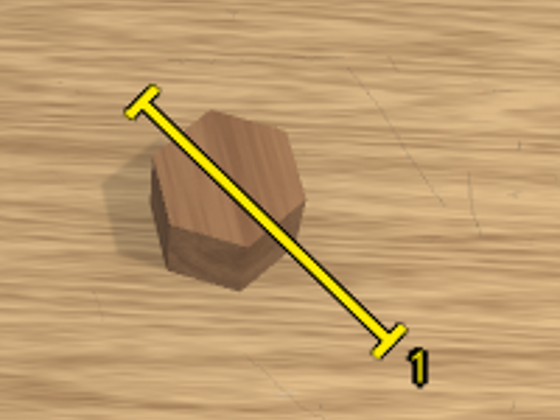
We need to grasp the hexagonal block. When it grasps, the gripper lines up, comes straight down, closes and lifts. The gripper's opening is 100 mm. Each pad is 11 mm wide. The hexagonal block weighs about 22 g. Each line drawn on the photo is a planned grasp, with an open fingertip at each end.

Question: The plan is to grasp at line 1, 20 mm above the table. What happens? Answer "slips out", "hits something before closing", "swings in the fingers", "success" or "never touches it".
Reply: success
